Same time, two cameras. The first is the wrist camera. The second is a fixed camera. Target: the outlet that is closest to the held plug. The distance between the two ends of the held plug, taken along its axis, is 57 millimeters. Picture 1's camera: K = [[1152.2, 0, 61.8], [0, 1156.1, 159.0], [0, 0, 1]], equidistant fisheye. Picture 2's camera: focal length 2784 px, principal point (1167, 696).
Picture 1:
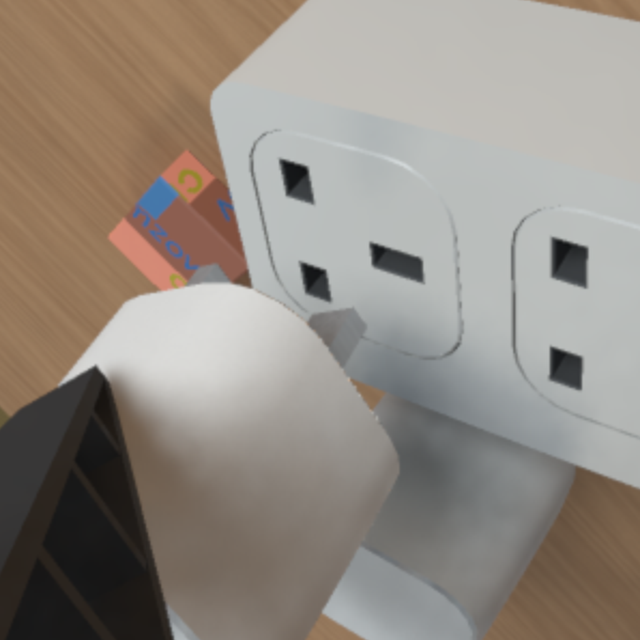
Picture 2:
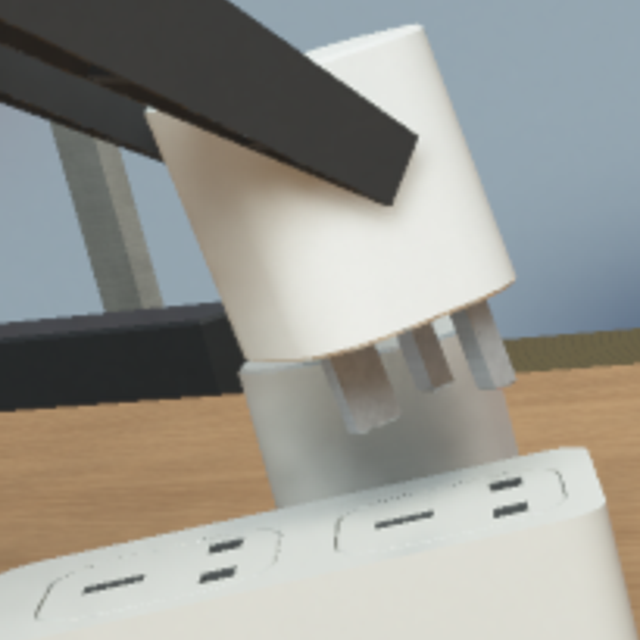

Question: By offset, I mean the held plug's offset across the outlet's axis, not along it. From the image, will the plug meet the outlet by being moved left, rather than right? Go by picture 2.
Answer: No
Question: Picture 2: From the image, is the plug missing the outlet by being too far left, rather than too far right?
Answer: Yes
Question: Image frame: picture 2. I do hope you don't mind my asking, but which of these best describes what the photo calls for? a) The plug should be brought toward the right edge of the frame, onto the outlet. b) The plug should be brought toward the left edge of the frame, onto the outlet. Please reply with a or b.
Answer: a
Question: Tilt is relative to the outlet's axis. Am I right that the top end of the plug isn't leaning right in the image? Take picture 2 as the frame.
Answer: Yes
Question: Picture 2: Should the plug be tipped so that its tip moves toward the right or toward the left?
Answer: Its tip should move toward the left.
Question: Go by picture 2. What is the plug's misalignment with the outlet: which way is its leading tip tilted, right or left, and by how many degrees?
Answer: Right, 7 degrees
